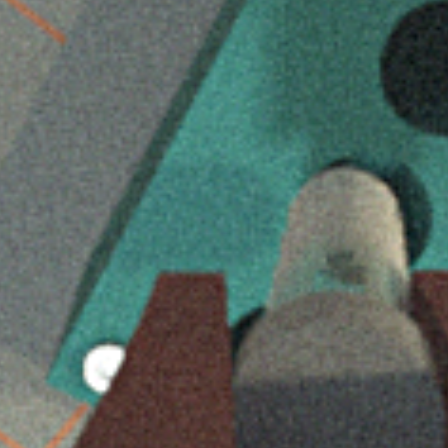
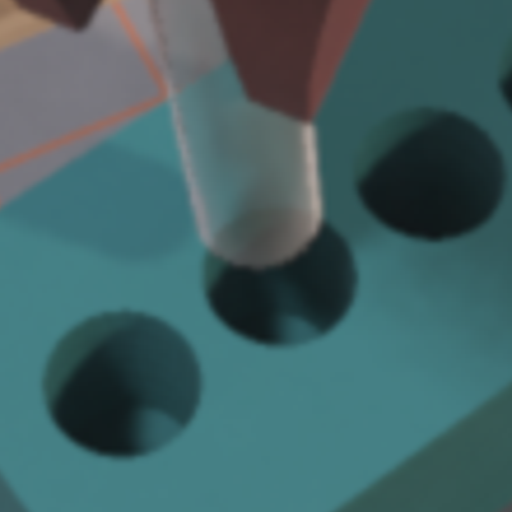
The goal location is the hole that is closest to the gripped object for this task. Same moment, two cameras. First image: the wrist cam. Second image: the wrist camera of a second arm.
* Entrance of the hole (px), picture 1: [365, 220]
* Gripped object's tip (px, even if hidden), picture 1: [344, 222]
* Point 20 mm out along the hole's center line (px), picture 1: [389, 265]
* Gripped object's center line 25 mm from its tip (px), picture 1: [340, 288]
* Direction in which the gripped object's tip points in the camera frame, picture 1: [0.11, -0.12, 0.99]
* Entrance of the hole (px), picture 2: [279, 275]
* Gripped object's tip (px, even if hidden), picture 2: [258, 216]
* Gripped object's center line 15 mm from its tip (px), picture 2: [245, 132]
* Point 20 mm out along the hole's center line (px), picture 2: [288, 176]
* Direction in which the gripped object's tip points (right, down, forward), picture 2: [0.15, 0.47, 0.87]
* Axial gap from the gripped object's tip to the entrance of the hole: 7.3 mm
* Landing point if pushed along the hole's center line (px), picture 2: [256, 251]
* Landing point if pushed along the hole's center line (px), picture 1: [337, 207]

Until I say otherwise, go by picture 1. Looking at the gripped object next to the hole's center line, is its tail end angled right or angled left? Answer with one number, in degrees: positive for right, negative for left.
-6

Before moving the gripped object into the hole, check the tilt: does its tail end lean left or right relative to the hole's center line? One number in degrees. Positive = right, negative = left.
-6

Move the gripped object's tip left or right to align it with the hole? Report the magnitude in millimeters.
3.1 mm right

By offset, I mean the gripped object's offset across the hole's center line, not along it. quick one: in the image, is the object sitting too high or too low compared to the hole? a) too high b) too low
a

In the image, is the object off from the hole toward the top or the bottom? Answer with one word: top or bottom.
top
